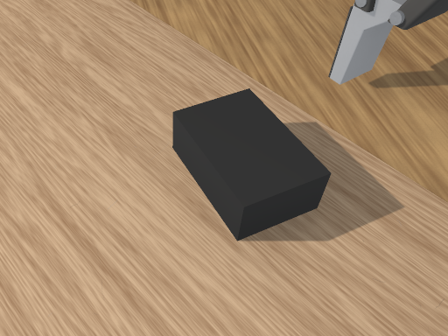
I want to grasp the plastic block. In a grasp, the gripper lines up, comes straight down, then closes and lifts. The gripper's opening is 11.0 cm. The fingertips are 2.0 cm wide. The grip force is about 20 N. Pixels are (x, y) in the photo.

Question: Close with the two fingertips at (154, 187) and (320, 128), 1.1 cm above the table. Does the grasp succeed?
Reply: Yes
